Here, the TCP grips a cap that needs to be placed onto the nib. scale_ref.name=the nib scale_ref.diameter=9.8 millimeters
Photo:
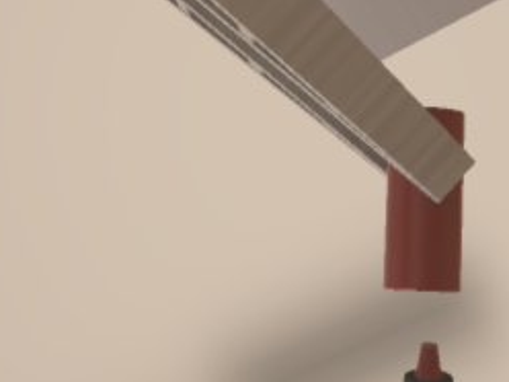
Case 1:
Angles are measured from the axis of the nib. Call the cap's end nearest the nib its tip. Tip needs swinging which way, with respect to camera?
Away from the camera.
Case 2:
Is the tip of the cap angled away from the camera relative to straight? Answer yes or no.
no
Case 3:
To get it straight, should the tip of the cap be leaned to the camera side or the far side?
Lean it 15° to the far side.
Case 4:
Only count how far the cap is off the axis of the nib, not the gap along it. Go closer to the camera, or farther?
Closer.
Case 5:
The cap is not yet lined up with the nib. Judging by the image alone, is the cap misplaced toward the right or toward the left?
Toward the left
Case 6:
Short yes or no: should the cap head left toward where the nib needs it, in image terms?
No
